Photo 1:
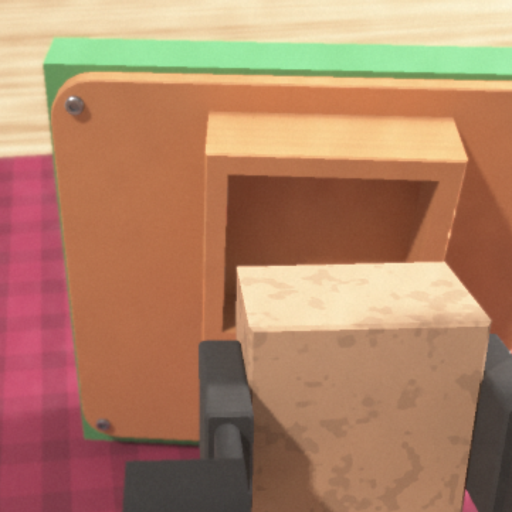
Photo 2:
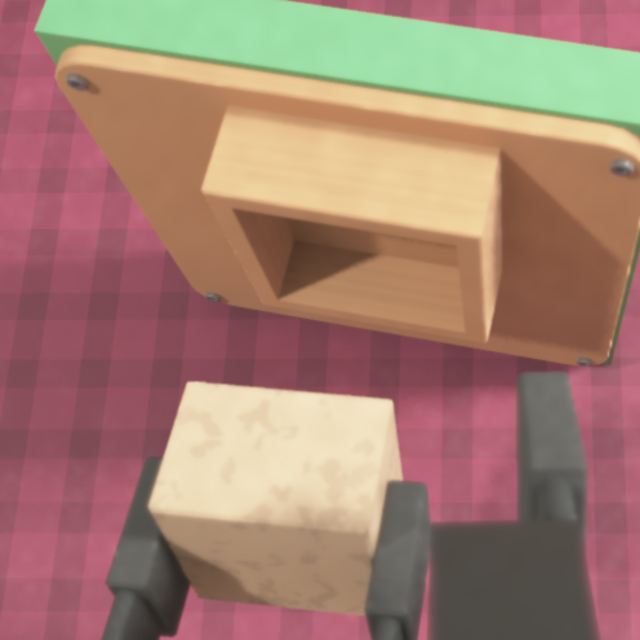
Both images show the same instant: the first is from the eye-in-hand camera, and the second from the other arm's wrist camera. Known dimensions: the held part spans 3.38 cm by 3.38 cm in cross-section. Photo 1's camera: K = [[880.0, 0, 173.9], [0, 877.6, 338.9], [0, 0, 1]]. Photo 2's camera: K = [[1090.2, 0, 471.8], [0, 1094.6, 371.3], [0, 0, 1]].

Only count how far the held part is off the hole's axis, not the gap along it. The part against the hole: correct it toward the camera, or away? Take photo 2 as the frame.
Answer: away
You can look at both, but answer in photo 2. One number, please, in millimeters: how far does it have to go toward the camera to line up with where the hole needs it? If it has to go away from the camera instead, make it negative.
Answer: -6 mm
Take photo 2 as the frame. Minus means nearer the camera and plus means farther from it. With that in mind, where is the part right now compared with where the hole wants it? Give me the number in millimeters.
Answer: -6 mm
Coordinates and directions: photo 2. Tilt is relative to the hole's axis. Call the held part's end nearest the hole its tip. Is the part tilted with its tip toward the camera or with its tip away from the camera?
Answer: It's tilted 15.7° with its tip away from the camera.
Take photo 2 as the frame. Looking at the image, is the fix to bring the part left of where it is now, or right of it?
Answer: The fix is to bring it right.
